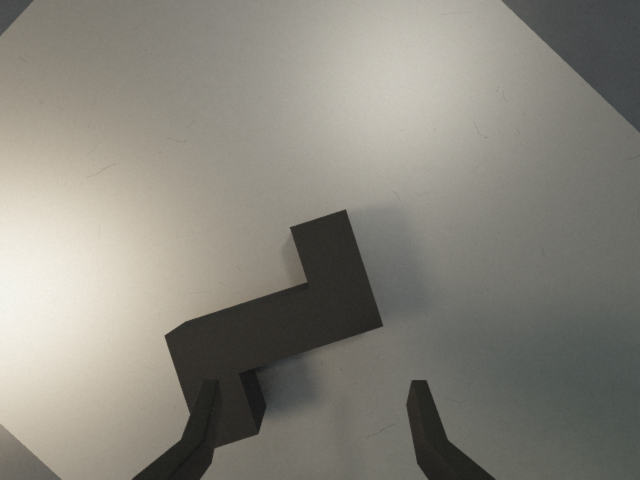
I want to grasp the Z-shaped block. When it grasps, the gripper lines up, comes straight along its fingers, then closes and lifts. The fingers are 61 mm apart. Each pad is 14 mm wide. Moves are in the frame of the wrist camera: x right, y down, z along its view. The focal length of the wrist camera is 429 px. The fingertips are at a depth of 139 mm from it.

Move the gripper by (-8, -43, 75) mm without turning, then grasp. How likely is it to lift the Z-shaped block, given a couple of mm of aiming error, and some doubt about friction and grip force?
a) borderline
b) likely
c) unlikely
c

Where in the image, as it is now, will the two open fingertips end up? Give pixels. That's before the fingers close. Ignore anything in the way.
(239, 252) and (361, 253)

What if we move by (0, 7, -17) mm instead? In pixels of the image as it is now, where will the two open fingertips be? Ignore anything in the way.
(207, 438) and (420, 439)
